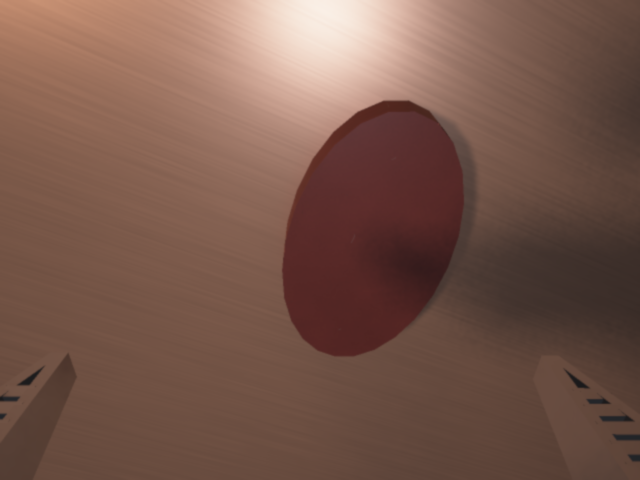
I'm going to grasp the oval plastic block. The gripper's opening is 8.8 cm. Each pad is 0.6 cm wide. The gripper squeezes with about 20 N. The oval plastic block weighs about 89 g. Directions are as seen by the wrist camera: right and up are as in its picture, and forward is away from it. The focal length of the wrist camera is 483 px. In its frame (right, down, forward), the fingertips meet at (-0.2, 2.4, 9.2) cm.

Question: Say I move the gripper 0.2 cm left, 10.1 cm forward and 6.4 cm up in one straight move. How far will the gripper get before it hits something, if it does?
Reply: About 10.6 cm

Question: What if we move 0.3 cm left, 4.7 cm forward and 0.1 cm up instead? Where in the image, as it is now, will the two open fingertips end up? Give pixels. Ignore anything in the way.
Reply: (147, 320) and (454, 322)
